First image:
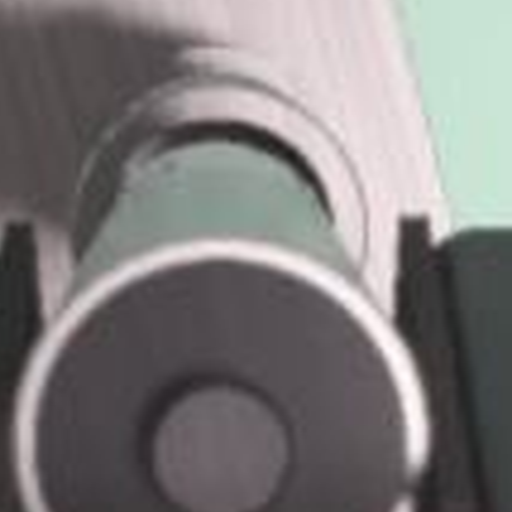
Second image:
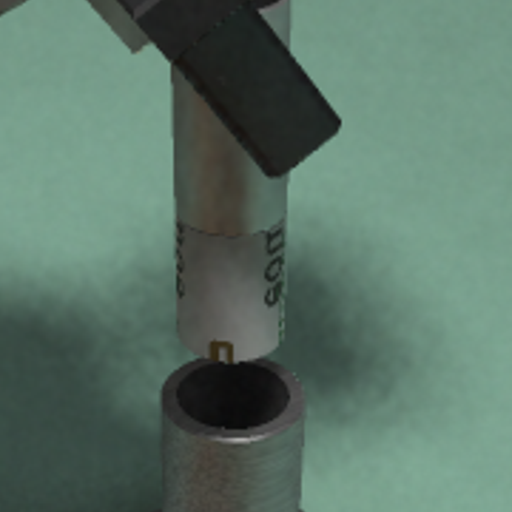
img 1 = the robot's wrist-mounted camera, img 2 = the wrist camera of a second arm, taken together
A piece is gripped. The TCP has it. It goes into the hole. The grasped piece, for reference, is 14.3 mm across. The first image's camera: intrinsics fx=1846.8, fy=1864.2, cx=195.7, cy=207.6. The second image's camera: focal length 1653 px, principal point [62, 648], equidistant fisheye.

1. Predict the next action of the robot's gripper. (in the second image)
It's lined up and straight, so push it straight in.
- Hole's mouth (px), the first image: [218, 235]
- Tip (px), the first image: [216, 260]
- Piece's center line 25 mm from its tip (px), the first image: [218, 326]
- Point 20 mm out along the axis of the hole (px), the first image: [220, 274]
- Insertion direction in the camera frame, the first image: [0.01, -0.09, 1.00]
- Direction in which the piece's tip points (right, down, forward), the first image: [0.01, -0.10, 1.00]
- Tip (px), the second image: [230, 332]
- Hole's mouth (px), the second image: [233, 394]
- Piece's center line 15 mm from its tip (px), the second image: [230, 238]
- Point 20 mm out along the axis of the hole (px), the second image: [234, 272]
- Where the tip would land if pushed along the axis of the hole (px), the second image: [229, 394]
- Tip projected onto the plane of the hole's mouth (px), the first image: [216, 241]
